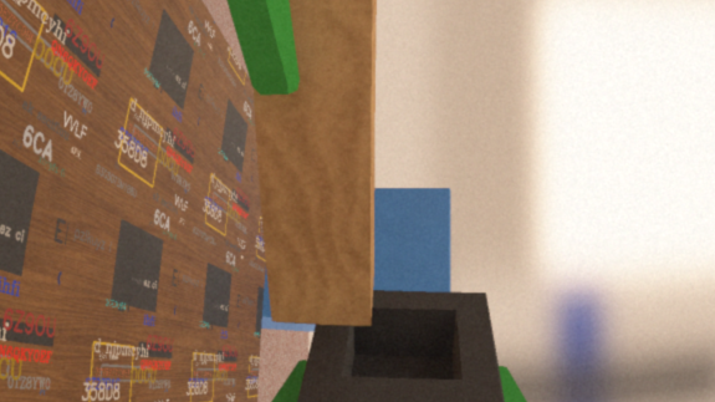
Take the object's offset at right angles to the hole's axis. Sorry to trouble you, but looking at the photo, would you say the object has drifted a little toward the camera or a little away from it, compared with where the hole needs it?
away
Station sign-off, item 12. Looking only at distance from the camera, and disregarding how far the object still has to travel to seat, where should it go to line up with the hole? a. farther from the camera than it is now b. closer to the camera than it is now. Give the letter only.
b
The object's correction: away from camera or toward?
Toward the camera.
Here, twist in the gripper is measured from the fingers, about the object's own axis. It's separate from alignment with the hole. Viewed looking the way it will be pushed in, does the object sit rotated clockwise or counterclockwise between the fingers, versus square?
counterclockwise
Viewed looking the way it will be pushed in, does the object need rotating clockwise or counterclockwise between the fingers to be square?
clockwise
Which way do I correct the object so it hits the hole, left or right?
right
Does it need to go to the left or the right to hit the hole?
right
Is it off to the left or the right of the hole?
left
